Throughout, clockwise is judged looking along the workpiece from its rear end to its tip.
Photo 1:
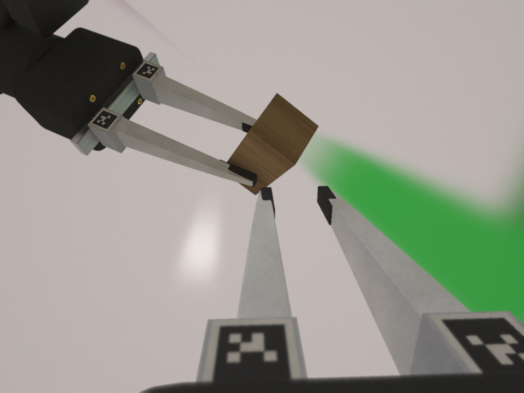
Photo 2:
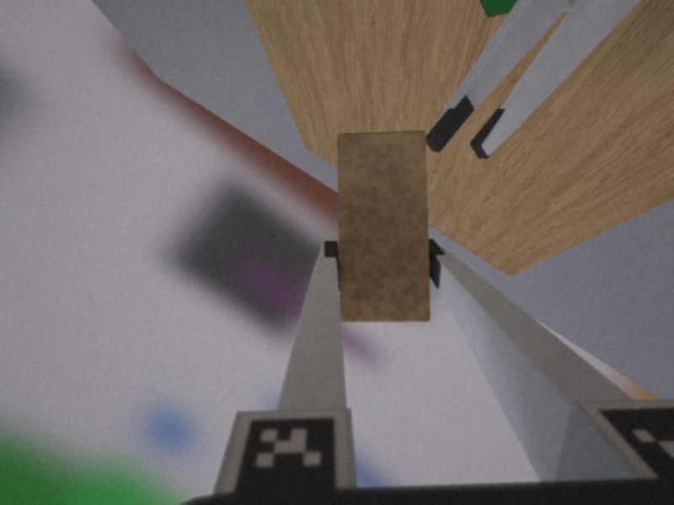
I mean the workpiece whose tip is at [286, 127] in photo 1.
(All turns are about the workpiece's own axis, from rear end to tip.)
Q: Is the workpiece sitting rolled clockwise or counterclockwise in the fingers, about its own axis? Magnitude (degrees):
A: counterclockwise, 5°
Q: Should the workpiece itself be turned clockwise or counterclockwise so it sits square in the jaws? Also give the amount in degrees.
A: clockwise, 5°
